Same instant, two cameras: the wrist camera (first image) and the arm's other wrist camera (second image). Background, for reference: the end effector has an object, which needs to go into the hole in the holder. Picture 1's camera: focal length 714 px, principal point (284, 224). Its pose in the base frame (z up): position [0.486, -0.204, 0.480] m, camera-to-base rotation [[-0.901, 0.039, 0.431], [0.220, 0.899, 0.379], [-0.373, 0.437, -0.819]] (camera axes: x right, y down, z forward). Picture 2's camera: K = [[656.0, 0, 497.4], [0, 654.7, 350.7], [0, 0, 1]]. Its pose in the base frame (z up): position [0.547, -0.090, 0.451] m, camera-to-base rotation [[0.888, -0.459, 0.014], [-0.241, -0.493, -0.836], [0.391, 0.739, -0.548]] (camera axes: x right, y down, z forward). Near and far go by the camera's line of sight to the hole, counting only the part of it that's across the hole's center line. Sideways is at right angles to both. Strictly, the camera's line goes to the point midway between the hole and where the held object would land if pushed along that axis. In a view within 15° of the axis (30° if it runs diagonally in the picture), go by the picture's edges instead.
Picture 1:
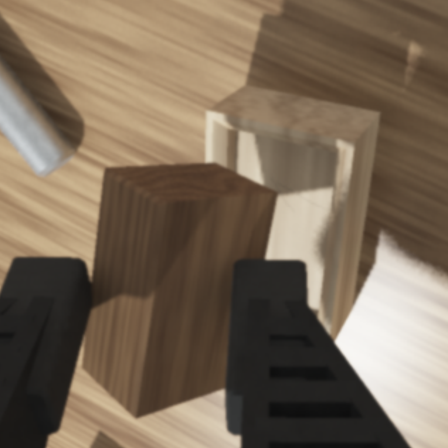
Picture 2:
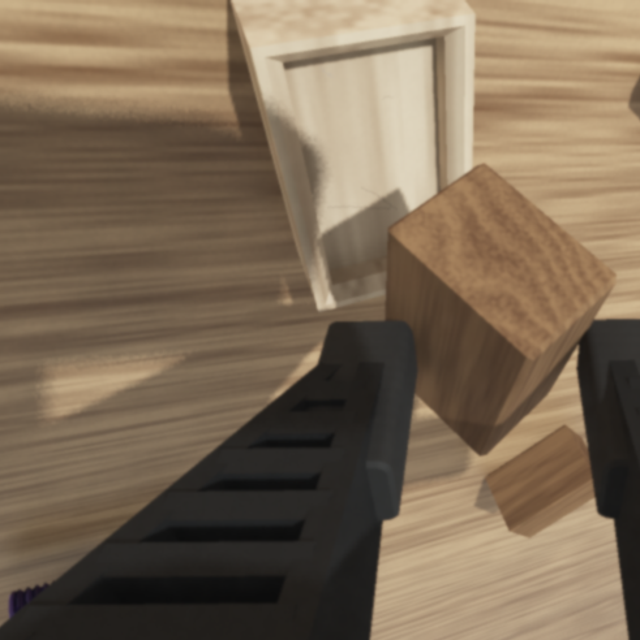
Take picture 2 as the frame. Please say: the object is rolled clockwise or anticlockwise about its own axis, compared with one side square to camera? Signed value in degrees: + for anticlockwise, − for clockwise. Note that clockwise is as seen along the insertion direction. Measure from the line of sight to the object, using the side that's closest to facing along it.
-27

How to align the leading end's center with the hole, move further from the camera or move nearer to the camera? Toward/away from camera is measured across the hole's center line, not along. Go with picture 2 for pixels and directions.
Nearer

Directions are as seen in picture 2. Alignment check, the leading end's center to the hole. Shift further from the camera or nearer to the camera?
Nearer

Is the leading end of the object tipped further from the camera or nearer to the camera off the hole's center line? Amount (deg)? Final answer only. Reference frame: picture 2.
20° nearer

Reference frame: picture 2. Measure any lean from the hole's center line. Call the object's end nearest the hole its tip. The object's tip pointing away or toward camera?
toward

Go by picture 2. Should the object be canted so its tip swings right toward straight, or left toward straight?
Right
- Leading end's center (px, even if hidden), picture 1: (231, 272)
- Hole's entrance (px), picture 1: (269, 240)
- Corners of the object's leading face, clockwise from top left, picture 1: (219, 167), (277, 194), (242, 377), (191, 339)
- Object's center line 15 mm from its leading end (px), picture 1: (153, 287)
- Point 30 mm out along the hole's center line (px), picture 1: (190, 332)
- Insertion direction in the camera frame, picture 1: [0.37, -0.44, 0.82]
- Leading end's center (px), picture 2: (424, 272)
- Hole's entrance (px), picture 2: (385, 185)
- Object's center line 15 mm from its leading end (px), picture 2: (506, 348)
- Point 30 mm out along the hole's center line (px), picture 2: (461, 338)
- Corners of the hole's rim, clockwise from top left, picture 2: (286, 71), (450, 43), (452, 262), (335, 293)
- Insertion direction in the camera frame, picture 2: [-0.39, -0.74, 0.55]
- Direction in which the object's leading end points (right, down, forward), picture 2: [-0.72, -0.66, 0.20]
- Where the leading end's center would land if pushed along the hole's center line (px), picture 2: (387, 198)
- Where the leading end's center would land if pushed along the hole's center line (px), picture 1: (270, 228)
